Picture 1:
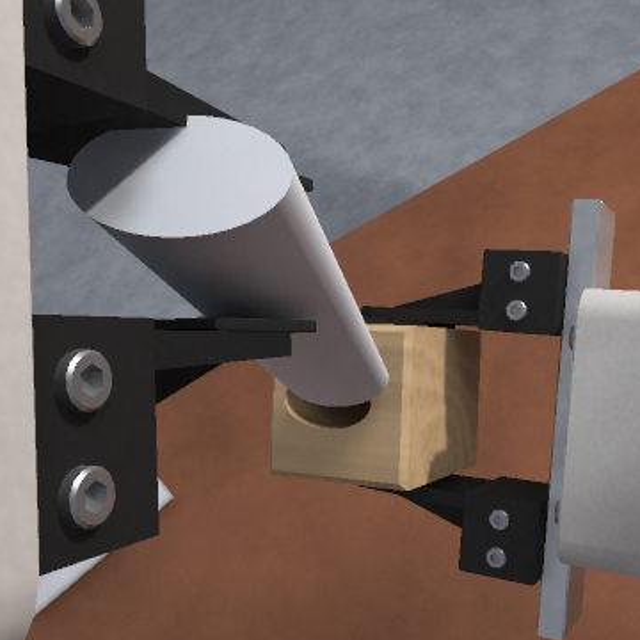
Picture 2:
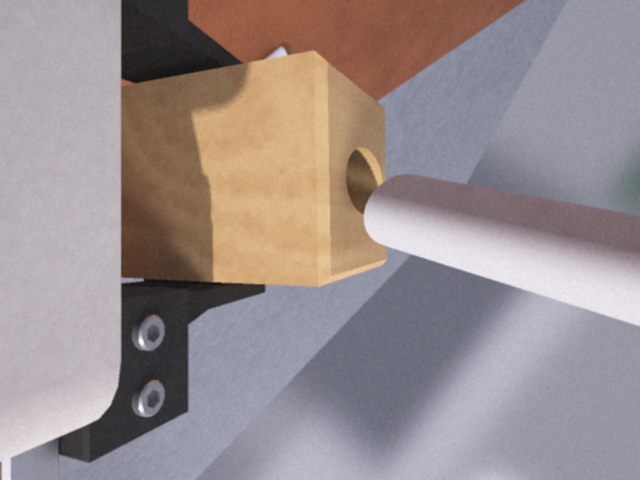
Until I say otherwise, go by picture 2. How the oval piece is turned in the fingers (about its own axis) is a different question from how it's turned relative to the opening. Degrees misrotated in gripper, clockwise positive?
+2°

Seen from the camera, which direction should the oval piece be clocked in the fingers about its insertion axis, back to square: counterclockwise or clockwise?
counterclockwise

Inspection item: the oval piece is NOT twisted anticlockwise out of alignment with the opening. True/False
False

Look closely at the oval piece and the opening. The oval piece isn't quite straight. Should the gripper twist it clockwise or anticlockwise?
clockwise

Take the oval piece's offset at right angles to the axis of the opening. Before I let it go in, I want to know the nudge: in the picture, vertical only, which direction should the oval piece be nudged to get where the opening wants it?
Up

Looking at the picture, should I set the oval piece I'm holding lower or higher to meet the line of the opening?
higher

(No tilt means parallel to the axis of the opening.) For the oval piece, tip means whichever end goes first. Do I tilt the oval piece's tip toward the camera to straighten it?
Yes.

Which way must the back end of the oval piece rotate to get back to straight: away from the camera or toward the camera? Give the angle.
Away from the camera, 19°

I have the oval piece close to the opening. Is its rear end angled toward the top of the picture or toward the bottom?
Bottom

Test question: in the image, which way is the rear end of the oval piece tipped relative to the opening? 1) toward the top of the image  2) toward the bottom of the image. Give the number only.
2

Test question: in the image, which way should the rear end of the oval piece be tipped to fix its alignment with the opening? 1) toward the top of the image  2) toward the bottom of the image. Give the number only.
1

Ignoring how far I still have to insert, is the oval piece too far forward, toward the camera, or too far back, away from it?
It's too far forward.

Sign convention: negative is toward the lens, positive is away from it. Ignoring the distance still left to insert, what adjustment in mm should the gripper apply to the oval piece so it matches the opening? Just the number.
6.8
